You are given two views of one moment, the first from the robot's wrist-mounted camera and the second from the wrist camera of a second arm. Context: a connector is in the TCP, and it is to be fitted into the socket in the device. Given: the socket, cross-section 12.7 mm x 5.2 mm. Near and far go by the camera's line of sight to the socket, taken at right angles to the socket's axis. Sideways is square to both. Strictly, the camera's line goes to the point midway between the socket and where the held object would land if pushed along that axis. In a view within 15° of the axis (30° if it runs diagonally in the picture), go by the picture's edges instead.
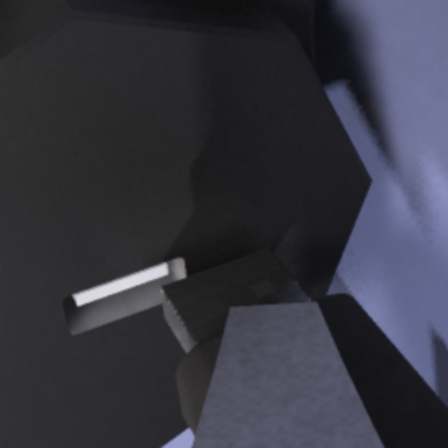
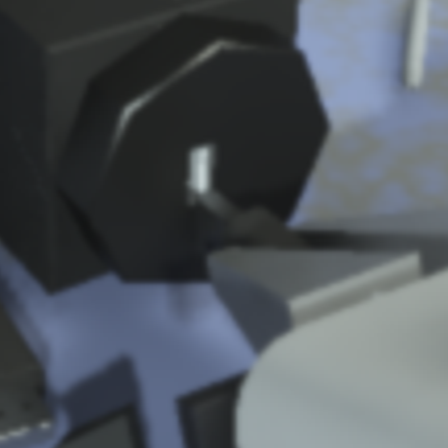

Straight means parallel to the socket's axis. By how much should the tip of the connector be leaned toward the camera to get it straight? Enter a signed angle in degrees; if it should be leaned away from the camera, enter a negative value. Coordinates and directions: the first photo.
2°

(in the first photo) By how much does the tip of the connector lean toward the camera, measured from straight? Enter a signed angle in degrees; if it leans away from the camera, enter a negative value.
-2°

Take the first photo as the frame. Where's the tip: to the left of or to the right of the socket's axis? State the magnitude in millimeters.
8.3 mm right

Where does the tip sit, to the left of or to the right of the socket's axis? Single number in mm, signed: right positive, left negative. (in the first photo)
8.3
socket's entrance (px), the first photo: (127,296)
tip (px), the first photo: (217,282)
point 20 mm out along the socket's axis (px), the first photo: (206,435)
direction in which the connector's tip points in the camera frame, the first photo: [-0.43, -0.53, 0.73]
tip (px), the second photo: (204,218)
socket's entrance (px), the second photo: (201,174)
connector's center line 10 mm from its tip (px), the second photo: (235,244)
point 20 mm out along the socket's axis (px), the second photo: (262,228)
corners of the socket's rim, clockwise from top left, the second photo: (190,151), (213,143), (211,197), (188,205)
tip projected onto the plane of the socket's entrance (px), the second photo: (198,212)
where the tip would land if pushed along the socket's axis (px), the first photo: (208,270)
